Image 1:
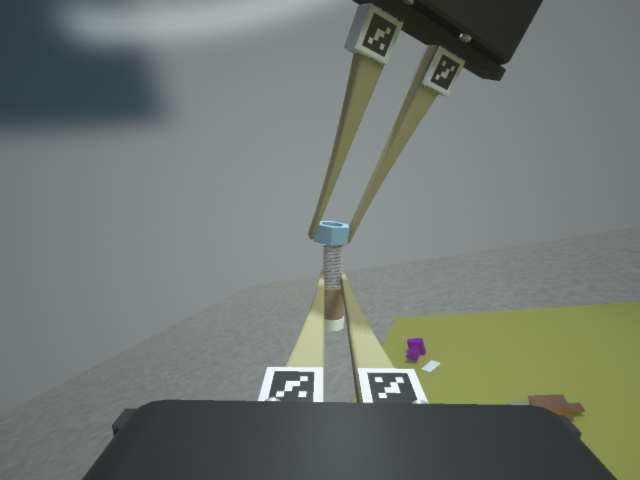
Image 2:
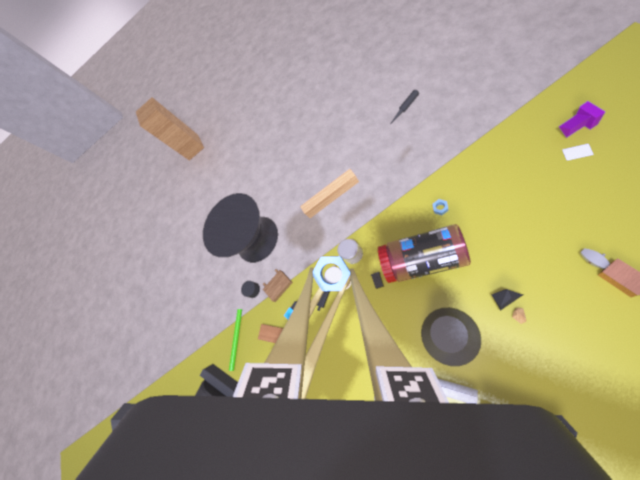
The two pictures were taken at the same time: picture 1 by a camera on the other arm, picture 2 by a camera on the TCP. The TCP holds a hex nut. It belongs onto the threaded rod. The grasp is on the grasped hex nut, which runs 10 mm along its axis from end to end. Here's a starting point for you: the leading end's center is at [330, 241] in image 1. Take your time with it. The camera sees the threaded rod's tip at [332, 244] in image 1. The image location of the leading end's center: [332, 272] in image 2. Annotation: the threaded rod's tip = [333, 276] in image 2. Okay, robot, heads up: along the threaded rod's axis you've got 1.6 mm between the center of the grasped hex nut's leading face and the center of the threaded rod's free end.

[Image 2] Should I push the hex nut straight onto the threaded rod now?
No. Tilt the hex nut's tail end 8.0° up in the image, pivoting on its leading end. Shift the hex nut 2.3 mm down in the image. Then slide it straight on.
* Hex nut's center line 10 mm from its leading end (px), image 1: [332, 224]
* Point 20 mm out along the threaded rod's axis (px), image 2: [329, 274]
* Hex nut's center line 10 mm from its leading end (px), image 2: [330, 273]
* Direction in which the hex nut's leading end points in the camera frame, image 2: [0.14, 0.08, 0.99]
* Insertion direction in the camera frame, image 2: [0.17, 0.22, 0.96]
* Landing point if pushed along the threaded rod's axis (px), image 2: [333, 272]
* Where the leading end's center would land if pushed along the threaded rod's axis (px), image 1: [330, 243]

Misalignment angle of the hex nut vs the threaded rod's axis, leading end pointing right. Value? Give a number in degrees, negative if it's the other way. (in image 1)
-5.7

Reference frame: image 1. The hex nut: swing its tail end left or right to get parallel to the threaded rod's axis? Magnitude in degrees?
Left, 5.7°

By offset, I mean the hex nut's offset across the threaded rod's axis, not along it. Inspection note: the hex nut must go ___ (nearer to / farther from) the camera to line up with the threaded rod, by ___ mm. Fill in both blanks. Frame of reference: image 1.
Nearer to, 1.7 mm

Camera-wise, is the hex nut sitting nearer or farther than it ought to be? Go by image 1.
farther
